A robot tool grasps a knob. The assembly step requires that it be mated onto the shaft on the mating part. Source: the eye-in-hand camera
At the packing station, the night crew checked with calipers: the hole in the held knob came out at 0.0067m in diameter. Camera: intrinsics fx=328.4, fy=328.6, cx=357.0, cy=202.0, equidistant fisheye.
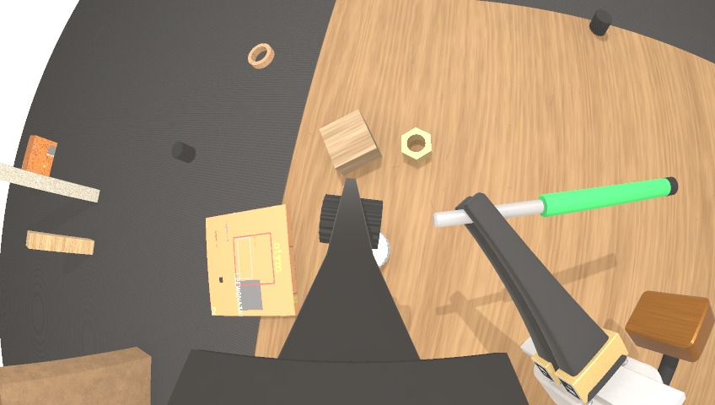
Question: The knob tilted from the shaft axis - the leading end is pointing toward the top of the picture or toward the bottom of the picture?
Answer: Down

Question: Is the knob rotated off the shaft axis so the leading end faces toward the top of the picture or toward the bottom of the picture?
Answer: Down

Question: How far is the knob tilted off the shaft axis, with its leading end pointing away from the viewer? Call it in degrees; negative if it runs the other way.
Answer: 0

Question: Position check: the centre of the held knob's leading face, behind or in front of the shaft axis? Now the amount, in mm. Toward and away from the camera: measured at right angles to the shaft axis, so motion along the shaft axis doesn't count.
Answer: 3.1 mm in front

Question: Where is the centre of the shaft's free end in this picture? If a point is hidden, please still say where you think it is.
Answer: (433, 220)

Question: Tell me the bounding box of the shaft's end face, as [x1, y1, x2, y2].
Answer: [432, 215, 434, 225]

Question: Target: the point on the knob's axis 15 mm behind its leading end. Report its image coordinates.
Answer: (343, 220)

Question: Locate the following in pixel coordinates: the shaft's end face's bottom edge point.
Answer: (434, 225)

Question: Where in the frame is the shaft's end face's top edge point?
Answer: (433, 215)

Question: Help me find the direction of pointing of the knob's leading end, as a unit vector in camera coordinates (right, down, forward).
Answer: [0.99, 0.11, -0.04]

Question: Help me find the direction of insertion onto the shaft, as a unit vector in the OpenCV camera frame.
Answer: [0.99, -0.11, -0.02]

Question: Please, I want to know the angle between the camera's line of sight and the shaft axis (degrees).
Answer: 78

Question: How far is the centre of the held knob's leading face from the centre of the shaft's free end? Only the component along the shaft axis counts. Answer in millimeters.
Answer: 23.2 mm

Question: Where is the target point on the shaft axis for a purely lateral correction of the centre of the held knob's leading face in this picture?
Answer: (379, 226)

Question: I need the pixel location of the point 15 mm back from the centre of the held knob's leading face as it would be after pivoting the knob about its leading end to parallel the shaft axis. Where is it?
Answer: (343, 229)

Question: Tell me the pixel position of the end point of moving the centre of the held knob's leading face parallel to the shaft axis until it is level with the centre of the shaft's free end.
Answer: (434, 218)
